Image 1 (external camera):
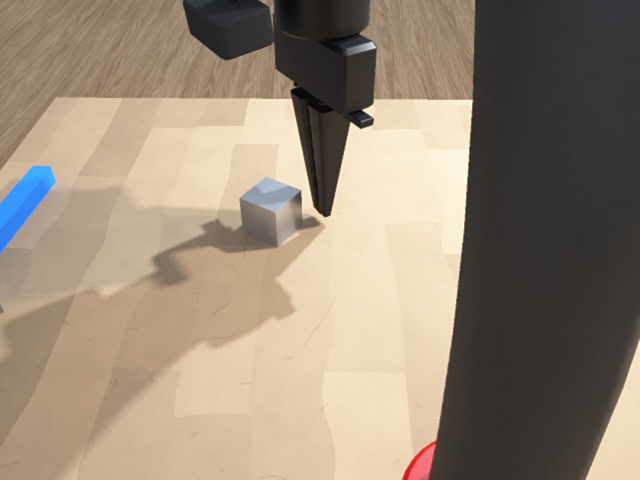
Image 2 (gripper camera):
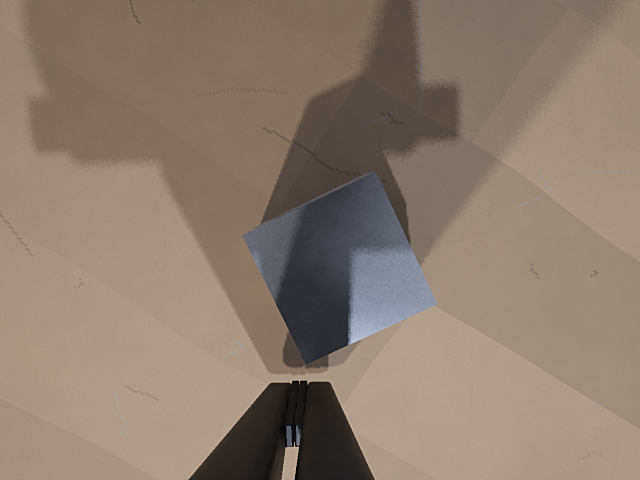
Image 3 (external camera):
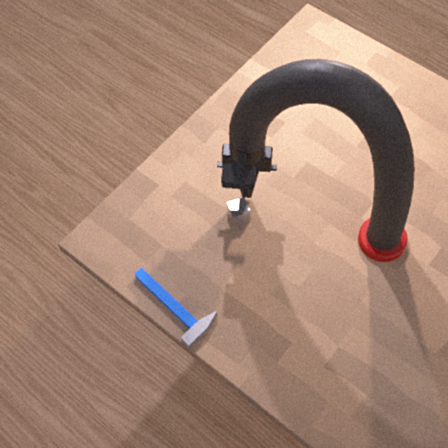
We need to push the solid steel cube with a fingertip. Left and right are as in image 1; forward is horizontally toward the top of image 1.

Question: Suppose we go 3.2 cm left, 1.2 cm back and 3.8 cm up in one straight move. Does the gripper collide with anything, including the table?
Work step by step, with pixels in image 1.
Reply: Path of the gripper's tip: (322, 212) to (280, 183)
Height above the table: 0.8 cm to 4.5 cm
After 2.1 cm, a finger hits the solid steel cube at (299, 189).
Answer: Yes.
